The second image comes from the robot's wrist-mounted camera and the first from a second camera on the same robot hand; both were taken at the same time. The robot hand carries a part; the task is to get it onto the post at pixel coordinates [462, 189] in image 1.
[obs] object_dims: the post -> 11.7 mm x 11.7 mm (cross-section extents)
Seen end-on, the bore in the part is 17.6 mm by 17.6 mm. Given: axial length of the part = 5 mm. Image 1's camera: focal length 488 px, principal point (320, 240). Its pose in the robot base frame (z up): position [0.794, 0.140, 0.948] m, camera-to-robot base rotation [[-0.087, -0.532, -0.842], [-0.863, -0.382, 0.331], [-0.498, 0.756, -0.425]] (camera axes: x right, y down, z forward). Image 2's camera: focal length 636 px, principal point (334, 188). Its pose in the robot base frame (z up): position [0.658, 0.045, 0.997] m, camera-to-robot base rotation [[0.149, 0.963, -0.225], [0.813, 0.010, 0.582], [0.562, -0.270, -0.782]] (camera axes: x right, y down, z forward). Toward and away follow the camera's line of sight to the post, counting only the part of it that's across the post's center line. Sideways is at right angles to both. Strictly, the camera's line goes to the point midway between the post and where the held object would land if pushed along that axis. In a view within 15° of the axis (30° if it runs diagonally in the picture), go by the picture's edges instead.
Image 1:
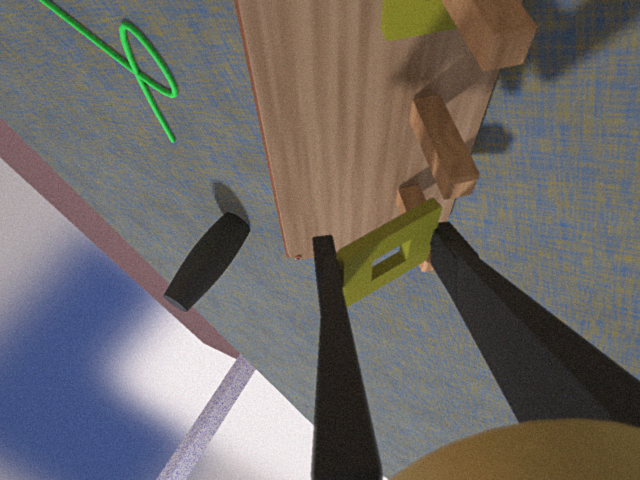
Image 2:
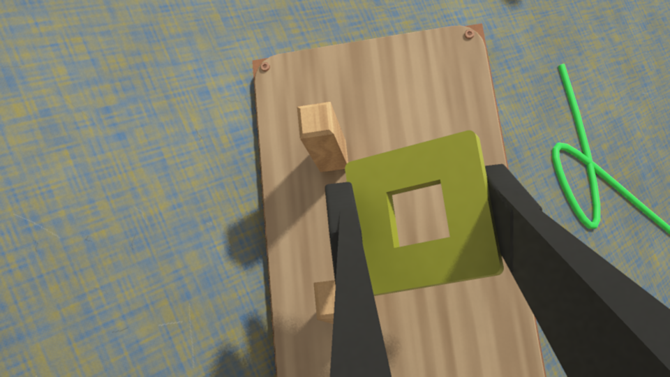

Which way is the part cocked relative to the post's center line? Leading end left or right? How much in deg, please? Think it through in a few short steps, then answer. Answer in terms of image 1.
Leading end at (382, 251)
10 mm back along its center line: (397, 270)
If it were straight, that would be at (390, 272)
The difference has a component of 7.8 px right
At about 2.59 px/mm, that's 7.8 / 2.59 = 3.0 mm
Its rear end leans asin(3.0 / 10) = 17° that way, so its leading end points left
Answer: left, 17°
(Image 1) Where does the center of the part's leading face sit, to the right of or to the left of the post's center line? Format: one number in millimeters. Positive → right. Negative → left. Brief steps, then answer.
Leading end at (382, 251), post at (462, 189)
Gap along the axis ≈ 7.1 mm
Pushed straight on, it lands at (378, 236)
Its miss has a component of 95.6 px left
Scale that way ≈ 2.63 px/mm
Offset = 95.6 / 2.63 = 36.3 mm
Answer: -36.3
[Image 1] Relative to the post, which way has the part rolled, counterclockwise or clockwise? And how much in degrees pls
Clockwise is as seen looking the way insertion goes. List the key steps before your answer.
Across its leading end, its midline runs from (337, 277) to (426, 225)
Matched to the post, that would run from (337, 277) to (426, 226)
So it's rolled about 1° counterclockwise
Answer: counterclockwise, 1°
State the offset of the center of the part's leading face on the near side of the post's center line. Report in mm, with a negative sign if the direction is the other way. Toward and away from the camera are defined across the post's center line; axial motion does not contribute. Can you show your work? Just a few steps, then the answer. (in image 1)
Leading end at (382, 251), post at (462, 189)
Gap along the axis ≈ 7.1 mm
Pushed straight on, it lands at (378, 236)
Its miss has a component of 12.4 px to the far side
Scale that way ≈ 1.27 px/mm
Offset = 12.4 / 1.27 = 9.8 mm
Answer: -9.8
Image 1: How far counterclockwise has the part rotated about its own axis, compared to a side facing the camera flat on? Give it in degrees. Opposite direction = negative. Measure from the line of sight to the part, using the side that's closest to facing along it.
-20
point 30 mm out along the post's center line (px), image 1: (494, 258)
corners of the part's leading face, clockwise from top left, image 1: (335, 250), (434, 195), (420, 251), (338, 299)
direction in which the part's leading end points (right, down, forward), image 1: [-0.52, -0.73, 0.45]
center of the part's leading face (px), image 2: (422, 216)
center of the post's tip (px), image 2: (332, 298)
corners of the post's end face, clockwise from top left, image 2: (317, 285), (345, 282), (348, 311), (319, 314)
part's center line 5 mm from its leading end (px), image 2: (417, 213)
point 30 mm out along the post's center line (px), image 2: (316, 290)
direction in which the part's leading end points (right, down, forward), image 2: [0.45, 0.19, 0.87]
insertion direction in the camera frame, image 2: [0.14, 0.24, 0.96]
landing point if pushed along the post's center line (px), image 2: (422, 220)
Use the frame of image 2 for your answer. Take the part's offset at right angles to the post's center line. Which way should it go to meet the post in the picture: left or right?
Left
